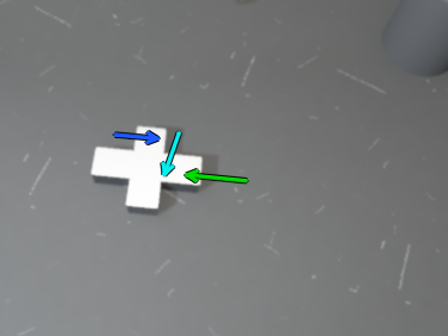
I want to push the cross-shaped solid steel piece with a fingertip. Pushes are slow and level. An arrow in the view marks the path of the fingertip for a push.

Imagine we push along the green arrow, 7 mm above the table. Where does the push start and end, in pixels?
From (246, 180) to (187, 174)

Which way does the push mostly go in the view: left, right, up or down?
left

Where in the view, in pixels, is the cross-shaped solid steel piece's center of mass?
(147, 170)

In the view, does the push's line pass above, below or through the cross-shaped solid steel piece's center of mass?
Through it

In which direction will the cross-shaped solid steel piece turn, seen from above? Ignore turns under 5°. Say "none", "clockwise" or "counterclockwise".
none
